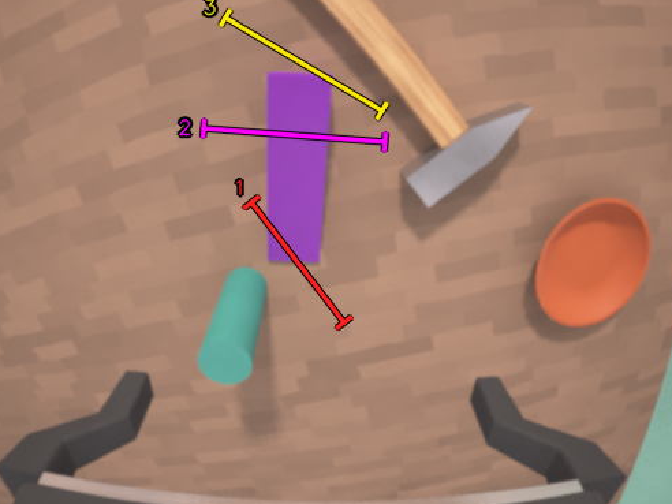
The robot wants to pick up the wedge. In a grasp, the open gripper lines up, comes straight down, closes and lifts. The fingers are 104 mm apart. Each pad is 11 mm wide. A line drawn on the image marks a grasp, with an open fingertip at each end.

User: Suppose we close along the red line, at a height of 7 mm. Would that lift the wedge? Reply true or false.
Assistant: false
